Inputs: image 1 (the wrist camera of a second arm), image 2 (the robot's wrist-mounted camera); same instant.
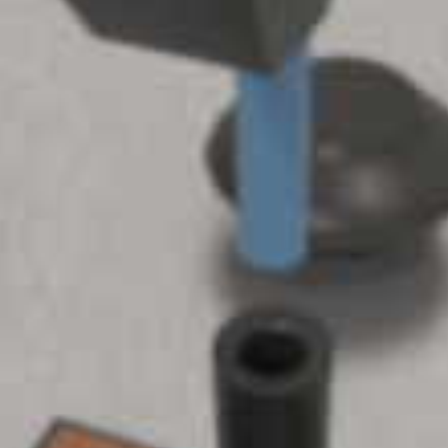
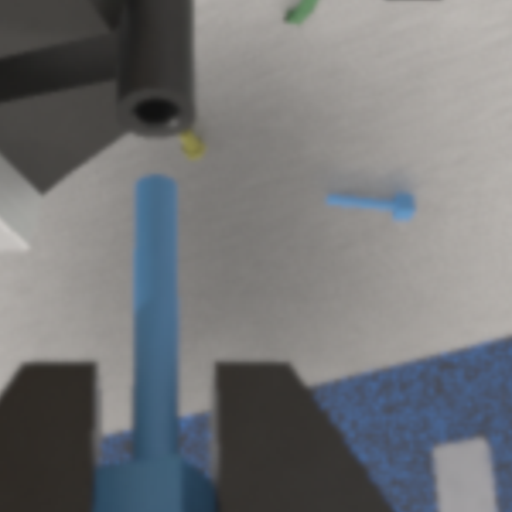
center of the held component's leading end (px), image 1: (272, 247)
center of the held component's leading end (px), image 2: (156, 186)
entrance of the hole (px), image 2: (156, 114)
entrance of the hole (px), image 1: (272, 349)
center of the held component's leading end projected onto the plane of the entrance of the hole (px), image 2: (156, 114)
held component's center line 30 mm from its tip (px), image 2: (155, 439)

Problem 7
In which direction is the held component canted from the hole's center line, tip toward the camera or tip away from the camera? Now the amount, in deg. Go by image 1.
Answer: 0°
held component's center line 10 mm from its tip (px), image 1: (272, 132)
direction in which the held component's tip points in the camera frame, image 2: [0.00, -0.91, 0.42]
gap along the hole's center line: 1.03 cm
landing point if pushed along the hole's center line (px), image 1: (272, 349)
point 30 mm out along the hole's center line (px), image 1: (272, 5)
